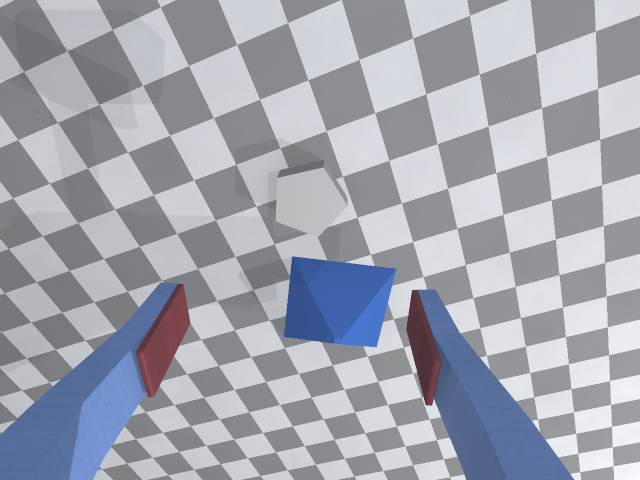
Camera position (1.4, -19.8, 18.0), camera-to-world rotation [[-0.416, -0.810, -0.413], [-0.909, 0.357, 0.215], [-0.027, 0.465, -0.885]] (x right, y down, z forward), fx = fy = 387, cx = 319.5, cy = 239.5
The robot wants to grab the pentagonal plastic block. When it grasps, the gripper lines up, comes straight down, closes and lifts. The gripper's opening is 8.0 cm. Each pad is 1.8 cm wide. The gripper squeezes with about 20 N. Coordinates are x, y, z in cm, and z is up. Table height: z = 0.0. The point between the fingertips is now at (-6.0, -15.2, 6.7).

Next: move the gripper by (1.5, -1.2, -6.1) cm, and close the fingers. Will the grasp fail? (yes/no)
no
